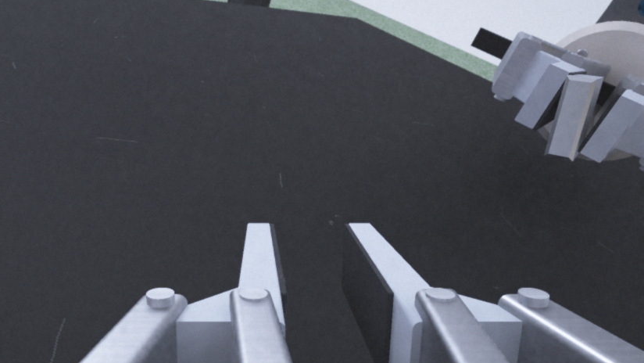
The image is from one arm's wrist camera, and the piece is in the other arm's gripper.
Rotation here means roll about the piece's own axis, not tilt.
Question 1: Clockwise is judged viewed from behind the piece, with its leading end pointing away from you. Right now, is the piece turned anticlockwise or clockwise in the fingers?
clockwise
